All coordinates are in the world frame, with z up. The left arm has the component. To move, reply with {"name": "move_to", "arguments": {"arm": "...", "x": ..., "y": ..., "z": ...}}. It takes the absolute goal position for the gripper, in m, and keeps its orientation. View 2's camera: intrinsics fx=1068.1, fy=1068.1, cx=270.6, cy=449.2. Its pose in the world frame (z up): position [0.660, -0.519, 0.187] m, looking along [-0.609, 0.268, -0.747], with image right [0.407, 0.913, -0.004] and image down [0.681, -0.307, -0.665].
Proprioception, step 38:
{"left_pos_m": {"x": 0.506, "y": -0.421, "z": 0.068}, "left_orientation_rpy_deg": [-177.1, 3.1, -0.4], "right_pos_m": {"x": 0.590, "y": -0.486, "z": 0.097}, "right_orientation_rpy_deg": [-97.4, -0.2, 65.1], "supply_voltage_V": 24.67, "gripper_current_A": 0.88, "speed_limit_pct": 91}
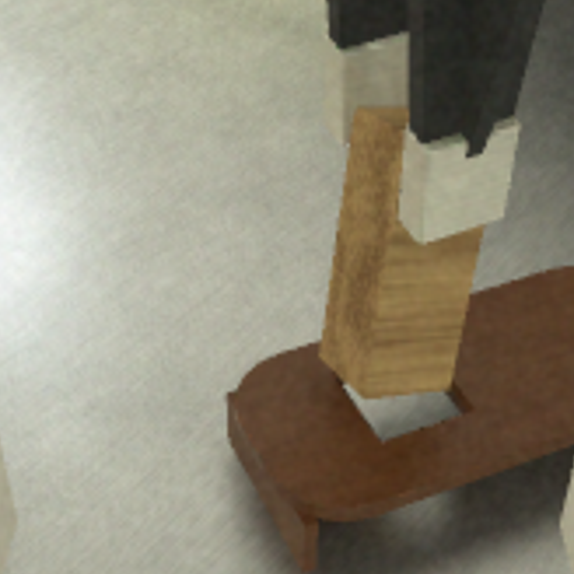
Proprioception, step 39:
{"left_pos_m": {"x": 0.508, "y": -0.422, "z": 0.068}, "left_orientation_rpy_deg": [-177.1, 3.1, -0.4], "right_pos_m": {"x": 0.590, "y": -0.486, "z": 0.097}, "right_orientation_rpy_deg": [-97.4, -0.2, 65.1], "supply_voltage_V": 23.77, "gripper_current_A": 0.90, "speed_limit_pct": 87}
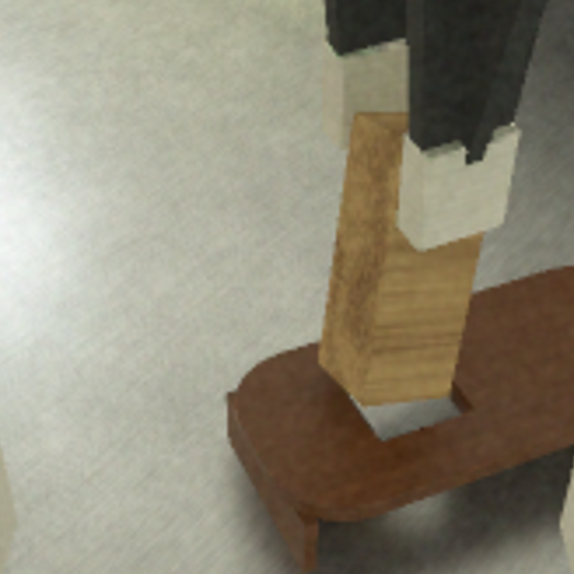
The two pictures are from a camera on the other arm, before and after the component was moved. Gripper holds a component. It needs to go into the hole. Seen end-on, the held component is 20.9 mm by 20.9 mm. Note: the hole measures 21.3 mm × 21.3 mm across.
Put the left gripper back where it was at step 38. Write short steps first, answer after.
Now at {"x": 0.508, "y": -0.422, "z": 0.068}
Move by {"x": -0.002, "y": 0.001, "z": 0.000}
x: 0.508 - 0.002 = 0.506
y: -0.422 + 0.001 = -0.421
z: 0.068 + 0.000 = 0.068
=> {"name": "move_to", "arguments": {"arm": "left", "x": 0.506, "y": -0.421, "z": 0.068}}
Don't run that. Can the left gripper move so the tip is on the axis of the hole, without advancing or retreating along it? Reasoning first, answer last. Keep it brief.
Now at {"x": 0.508, "y": -0.422, "z": 0.068}
Move by {"x": 0.000, "y": 0.005, "z": 0.000}
x: 0.508 + 0.000 = 0.508
y: -0.422 + 0.005 = -0.417
z: 0.068 + 0.000 = 0.068
=> {"name": "move_to", "arguments": {"arm": "left", "x": 0.508, "y": -0.417, "z": 0.068}}
